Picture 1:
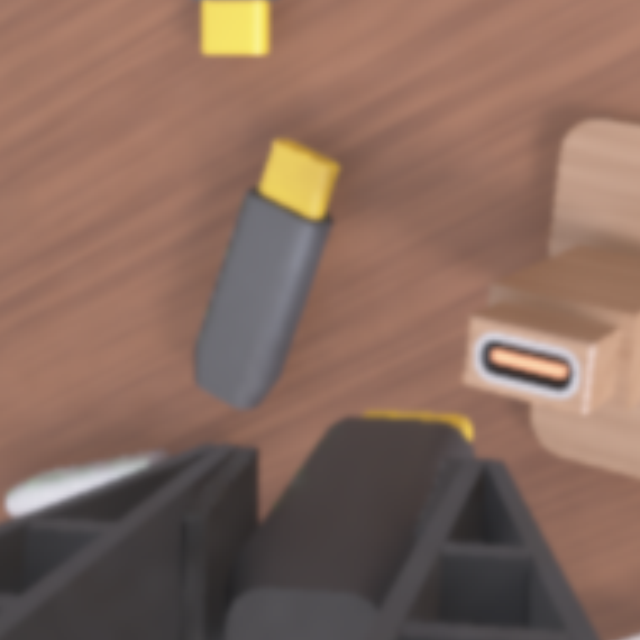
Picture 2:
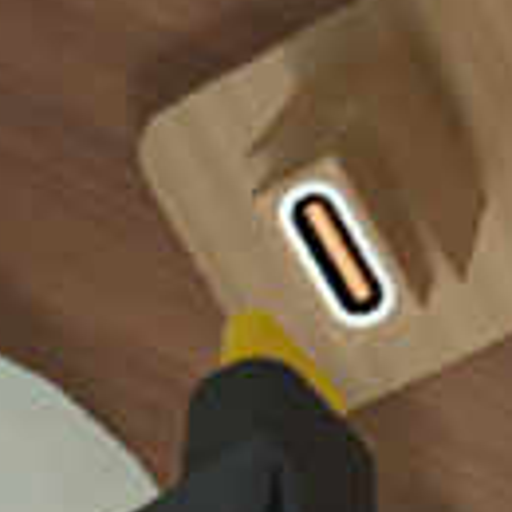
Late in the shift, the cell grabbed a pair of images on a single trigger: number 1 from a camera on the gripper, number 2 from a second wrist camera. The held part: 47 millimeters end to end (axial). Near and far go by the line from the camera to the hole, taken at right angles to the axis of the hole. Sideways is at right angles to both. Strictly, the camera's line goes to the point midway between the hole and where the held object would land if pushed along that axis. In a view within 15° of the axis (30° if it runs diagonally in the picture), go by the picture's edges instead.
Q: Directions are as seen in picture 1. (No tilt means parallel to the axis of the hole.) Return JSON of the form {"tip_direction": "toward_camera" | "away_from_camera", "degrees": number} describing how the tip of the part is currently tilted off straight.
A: {"tip_direction": "away_from_camera", "degrees": 13}
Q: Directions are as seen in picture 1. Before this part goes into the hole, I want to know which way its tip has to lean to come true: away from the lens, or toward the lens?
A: Toward the lens
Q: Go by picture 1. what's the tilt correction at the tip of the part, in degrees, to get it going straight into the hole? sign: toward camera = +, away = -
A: +13°
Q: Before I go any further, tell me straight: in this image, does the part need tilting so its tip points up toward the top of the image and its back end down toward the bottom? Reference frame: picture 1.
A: No
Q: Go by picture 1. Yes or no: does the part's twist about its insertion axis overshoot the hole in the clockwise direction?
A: No
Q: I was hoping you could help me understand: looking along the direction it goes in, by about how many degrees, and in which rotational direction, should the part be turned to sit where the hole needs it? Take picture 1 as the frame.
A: 5° clockwise
